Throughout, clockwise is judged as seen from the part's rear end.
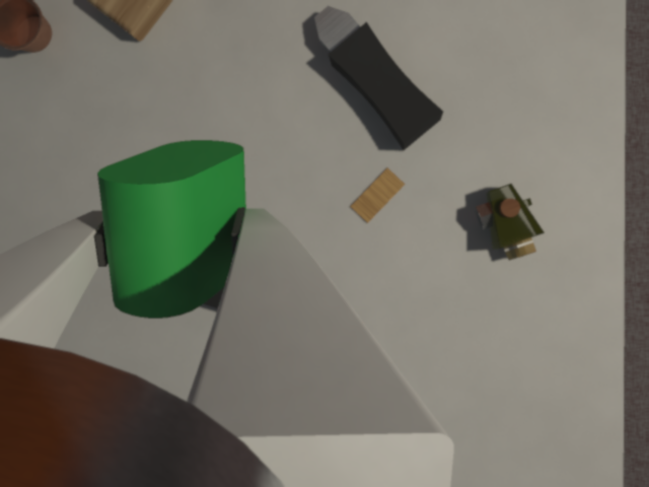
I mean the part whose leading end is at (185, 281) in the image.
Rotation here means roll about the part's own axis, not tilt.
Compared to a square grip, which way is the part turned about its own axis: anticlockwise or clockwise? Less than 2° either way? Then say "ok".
Clockwise

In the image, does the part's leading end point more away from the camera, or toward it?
Away
